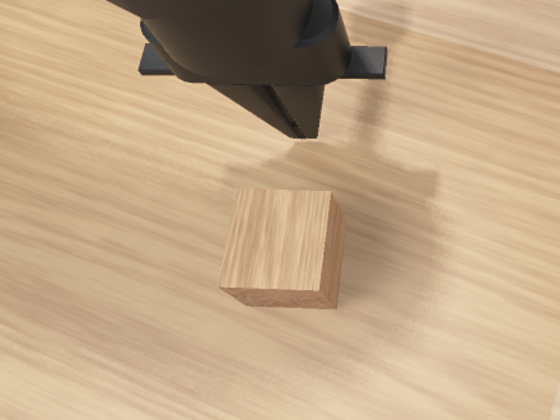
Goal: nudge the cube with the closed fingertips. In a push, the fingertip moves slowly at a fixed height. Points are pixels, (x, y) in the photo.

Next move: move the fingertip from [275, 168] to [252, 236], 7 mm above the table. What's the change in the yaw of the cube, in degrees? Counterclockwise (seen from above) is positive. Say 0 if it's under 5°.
18
